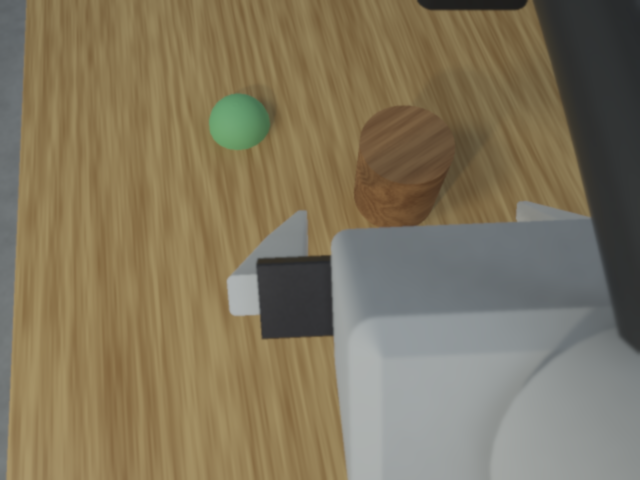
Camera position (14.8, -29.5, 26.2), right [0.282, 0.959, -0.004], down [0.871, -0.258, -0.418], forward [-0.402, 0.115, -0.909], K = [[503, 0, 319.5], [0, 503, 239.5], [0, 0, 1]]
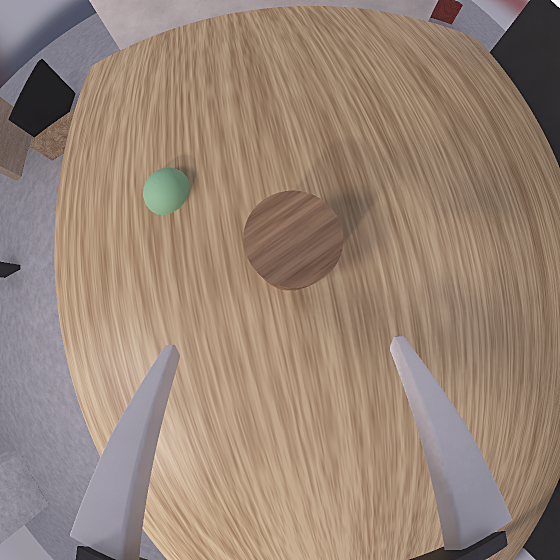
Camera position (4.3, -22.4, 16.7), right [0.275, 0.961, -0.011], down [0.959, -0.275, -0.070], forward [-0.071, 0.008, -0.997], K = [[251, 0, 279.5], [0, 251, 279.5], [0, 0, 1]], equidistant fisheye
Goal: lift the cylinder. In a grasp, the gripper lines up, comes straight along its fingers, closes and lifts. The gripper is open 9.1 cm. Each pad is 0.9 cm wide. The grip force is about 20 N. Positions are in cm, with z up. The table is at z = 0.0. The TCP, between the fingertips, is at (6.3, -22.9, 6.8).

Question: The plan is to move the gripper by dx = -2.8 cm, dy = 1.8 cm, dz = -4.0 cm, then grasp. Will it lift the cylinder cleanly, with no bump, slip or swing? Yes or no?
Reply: No
